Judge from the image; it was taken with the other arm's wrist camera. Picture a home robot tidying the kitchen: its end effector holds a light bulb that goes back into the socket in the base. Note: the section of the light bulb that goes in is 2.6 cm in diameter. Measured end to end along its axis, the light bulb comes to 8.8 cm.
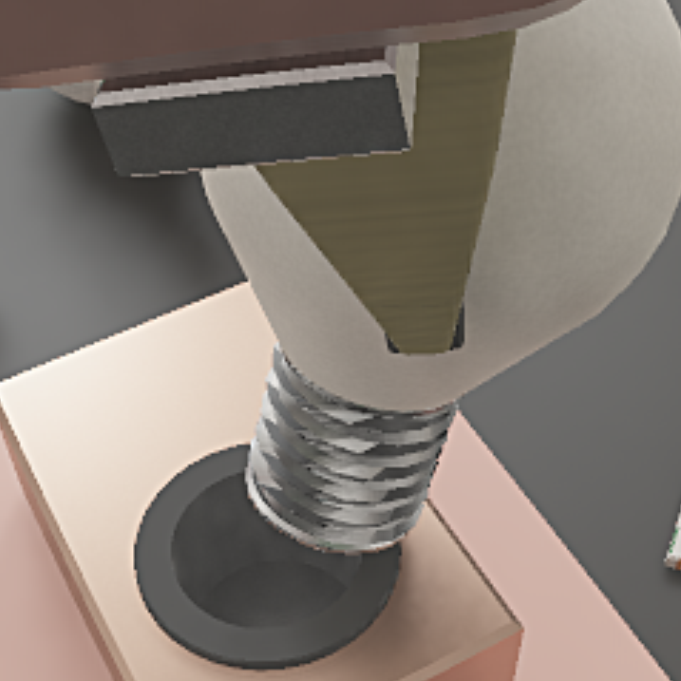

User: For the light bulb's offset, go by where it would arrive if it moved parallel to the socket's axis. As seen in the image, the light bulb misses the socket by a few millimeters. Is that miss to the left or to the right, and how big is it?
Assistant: To the right, 9.9 mm

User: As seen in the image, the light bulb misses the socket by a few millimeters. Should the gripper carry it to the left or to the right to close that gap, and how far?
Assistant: To the left, 9.9 mm

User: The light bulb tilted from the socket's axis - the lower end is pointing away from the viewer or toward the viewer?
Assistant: toward

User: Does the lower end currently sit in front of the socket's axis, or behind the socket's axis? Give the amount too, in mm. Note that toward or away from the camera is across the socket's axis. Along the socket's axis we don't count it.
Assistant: 3.4 mm behind

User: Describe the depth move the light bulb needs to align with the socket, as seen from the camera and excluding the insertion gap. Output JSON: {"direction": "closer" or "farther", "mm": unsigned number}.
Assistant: {"direction": "closer", "mm": 3.4}

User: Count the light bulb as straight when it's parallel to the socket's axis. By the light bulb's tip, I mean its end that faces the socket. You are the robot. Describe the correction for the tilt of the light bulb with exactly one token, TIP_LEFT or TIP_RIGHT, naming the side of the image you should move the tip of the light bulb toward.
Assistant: TIP_RIGHT

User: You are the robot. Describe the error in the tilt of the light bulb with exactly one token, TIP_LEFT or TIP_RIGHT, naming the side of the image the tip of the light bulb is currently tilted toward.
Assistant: TIP_LEFT

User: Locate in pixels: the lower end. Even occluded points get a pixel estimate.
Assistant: [331, 494]

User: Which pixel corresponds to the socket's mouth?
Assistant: [266, 545]

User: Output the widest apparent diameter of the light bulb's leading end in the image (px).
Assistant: 166

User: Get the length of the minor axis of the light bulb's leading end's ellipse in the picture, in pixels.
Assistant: 108

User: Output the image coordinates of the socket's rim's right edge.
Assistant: [361, 536]

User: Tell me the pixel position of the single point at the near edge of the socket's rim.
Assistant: [272, 628]

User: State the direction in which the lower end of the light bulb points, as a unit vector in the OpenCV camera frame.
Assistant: [-0.19, 0.82, 0.54]

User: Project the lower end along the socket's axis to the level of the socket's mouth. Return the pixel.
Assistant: [333, 519]
